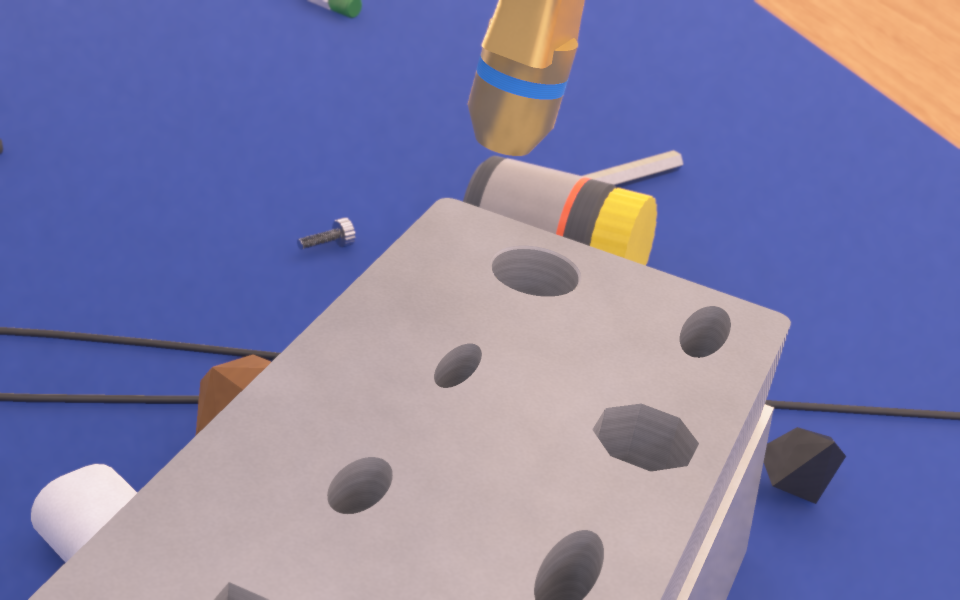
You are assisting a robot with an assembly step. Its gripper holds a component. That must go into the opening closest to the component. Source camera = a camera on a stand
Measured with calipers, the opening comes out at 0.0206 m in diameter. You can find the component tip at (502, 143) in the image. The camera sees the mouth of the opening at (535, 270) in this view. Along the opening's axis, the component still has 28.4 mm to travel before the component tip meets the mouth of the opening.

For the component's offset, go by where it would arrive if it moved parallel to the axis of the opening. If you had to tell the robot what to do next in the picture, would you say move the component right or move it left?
I'd say move it right.
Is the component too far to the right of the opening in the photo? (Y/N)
N
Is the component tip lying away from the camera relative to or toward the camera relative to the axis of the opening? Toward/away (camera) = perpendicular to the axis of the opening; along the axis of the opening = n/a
away
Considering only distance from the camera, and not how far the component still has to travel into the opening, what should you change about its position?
Move it closer to the camera
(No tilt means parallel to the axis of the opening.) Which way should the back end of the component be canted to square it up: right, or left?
It should be canted left.
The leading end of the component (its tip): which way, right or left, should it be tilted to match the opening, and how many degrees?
Right, 4.8°
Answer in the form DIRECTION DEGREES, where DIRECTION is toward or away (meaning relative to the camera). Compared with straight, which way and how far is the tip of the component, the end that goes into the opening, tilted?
toward 6.0
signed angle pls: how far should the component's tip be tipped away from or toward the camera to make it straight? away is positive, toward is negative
+6.0°
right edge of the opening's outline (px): (579, 278)
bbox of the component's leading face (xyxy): [475, 131, 530, 156]
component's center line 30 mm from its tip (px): (538, 17)
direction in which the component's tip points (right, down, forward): [-0.25, 0.86, 0.45]
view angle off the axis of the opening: 58.7 deg
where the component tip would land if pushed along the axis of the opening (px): (483, 250)
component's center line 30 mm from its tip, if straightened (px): (525, 19)
